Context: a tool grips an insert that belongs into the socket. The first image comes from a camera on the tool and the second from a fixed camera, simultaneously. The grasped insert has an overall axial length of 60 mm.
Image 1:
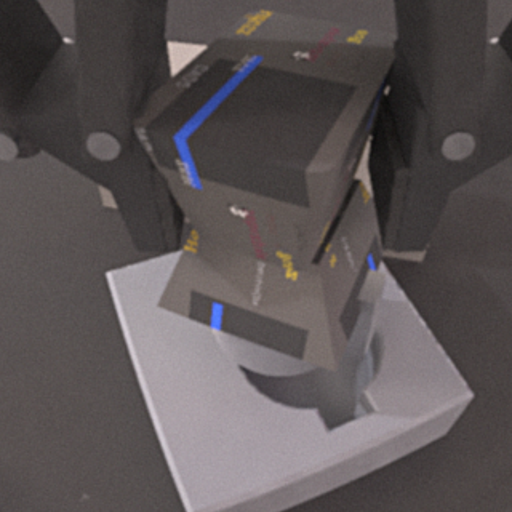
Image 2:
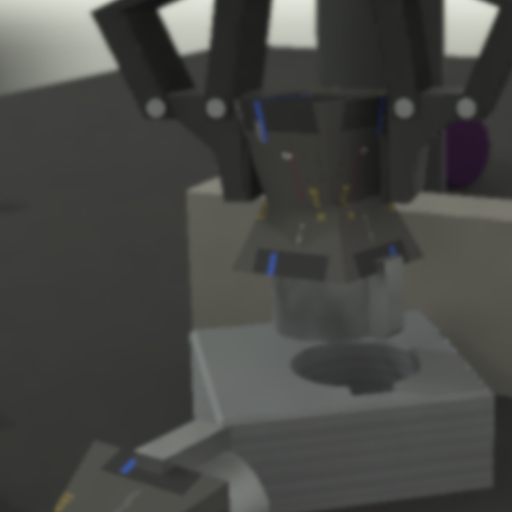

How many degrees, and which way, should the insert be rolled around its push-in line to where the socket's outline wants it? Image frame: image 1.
43° clockwise.

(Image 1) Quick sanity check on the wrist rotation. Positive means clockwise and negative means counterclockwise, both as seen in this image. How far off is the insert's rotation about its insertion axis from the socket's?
-43°

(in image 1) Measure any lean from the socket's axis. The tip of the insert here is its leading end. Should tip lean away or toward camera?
away

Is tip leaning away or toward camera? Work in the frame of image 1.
toward

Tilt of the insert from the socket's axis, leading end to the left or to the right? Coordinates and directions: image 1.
right

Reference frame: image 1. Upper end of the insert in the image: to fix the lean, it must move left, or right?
right
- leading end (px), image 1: [281, 320]
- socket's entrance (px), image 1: [309, 341]
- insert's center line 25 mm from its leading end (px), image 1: [281, 240]
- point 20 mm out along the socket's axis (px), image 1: [316, 292]
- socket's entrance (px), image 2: [357, 362]
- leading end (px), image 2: [331, 327]
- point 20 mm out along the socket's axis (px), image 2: [356, 289]
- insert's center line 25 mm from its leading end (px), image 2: [328, 233]
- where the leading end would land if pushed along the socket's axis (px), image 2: [332, 360]
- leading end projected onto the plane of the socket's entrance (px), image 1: [280, 341]

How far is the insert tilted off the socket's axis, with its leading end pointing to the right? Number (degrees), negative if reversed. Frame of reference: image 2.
1
